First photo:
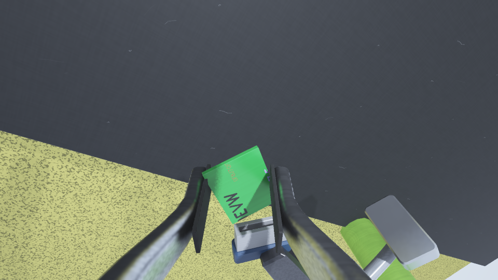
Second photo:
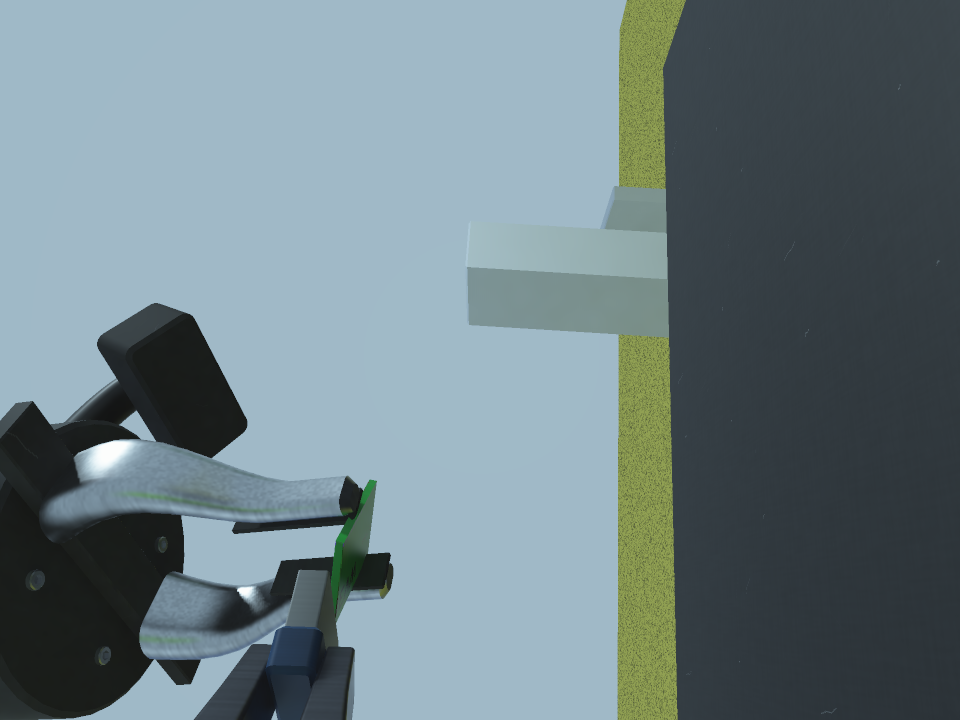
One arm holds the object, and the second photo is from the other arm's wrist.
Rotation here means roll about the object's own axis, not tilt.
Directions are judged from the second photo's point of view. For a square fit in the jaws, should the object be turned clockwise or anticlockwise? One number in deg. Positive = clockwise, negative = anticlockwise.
-19
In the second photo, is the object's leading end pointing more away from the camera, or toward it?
Toward
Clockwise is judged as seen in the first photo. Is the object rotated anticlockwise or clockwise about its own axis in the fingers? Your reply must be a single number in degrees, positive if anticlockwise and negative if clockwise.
19
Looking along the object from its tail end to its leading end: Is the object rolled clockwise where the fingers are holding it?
No
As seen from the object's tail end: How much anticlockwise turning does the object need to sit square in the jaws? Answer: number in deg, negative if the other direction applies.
-19
